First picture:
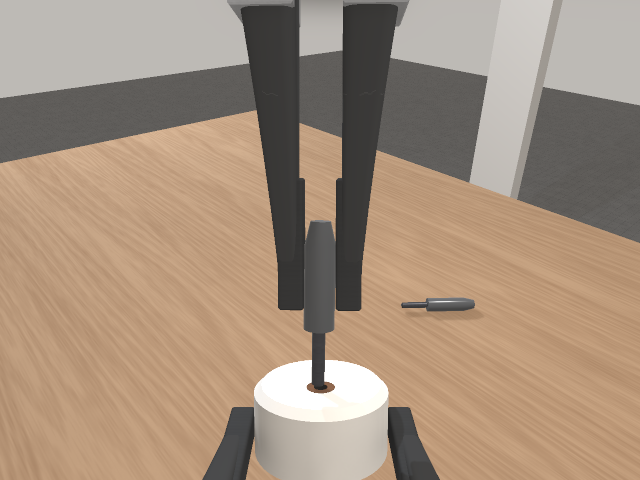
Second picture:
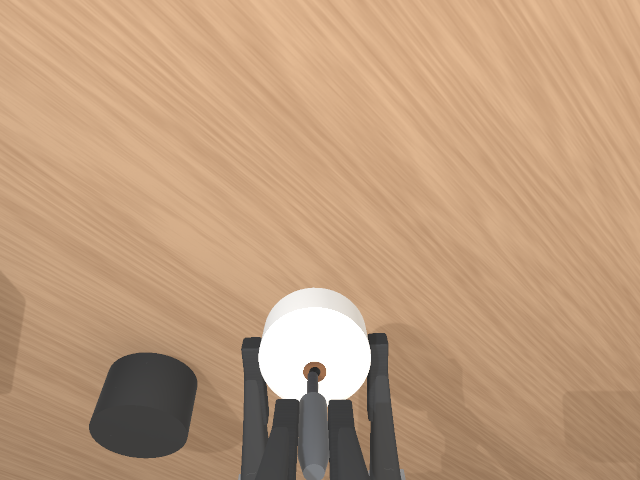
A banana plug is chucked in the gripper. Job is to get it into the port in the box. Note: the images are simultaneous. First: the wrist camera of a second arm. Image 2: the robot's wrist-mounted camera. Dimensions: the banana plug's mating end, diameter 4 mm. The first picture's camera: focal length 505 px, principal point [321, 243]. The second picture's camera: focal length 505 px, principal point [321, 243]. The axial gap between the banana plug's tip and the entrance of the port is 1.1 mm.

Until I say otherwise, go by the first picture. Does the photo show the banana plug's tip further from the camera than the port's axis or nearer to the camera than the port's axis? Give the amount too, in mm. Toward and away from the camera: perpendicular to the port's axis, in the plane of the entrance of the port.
Nearer, 1 mm
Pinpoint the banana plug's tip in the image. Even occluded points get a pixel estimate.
[317, 384]
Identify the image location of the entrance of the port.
[320, 387]
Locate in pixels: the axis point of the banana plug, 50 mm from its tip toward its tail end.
[320, 222]
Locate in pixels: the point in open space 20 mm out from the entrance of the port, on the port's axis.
[320, 324]
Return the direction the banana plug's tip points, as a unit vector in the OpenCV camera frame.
[-0.02, 0.99, 0.15]
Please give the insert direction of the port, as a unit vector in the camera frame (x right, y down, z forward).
[0.00, 0.99, 0.14]
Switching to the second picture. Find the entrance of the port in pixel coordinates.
[314, 371]
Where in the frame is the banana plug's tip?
[312, 375]
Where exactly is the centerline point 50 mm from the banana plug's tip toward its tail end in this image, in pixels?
[313, 471]
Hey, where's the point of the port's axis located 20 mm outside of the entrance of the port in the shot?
[314, 403]
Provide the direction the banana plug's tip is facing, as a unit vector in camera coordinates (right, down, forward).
[-0.02, -0.28, 0.96]
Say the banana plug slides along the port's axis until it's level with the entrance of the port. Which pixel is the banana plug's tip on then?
[312, 374]
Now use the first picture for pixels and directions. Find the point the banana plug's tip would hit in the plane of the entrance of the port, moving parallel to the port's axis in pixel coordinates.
[317, 388]
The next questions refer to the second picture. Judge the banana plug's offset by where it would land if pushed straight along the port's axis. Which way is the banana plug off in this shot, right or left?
It's off to the left.
